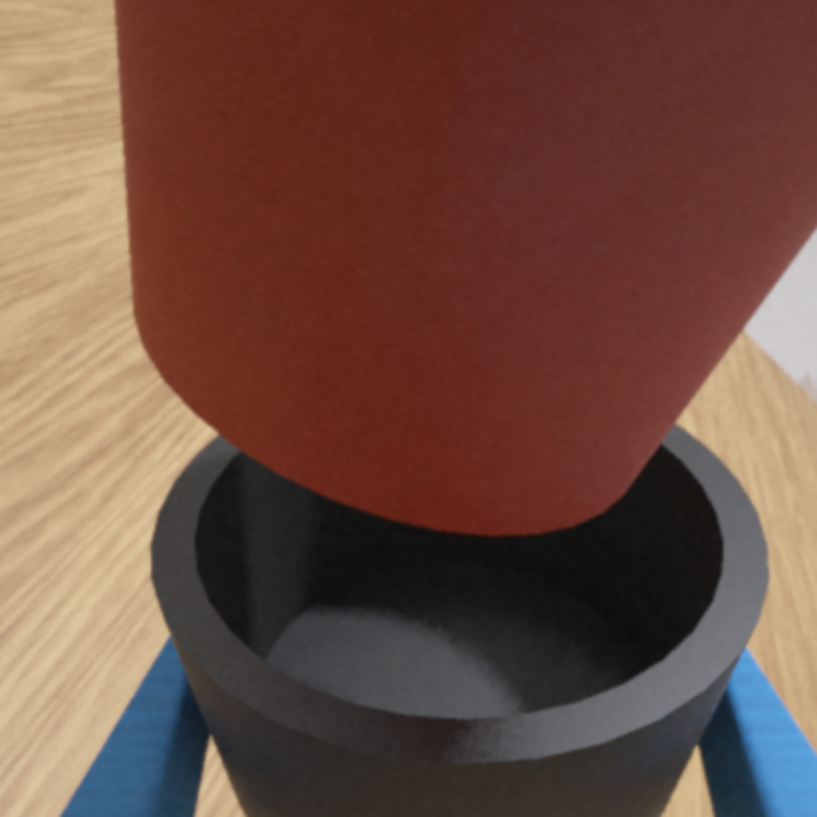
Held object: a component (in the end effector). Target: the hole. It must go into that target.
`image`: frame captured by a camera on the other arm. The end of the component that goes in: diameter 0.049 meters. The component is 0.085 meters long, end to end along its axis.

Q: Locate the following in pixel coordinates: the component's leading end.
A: (408, 354)

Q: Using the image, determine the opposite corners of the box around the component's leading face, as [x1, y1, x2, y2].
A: [135, 220, 638, 534]

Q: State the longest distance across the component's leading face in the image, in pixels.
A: 533 px

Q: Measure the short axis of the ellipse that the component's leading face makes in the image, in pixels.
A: 264 px

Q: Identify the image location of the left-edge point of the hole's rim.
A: (200, 510)

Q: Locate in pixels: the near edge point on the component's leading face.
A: (398, 520)

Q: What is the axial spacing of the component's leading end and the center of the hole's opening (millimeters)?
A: 19.2 mm

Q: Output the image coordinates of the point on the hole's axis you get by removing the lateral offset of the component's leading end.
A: (463, 349)

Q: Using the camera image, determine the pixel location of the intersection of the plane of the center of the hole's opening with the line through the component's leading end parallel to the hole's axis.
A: (412, 517)

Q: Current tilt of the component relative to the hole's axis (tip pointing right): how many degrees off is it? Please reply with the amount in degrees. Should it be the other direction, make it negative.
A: -18

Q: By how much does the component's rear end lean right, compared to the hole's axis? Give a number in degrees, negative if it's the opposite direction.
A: 18

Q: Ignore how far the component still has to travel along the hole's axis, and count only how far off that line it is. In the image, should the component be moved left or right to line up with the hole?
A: Right

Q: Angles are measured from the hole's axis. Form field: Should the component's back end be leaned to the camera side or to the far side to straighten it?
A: The back end should be leaned 2° to the far side.

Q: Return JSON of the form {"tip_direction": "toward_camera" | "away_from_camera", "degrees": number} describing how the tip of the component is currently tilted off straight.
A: {"tip_direction": "away_from_camera", "degrees": 2}

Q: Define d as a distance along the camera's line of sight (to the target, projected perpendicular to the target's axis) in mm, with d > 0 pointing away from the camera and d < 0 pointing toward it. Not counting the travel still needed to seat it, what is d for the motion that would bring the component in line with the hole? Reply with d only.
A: 1.1

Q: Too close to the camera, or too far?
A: Too close.
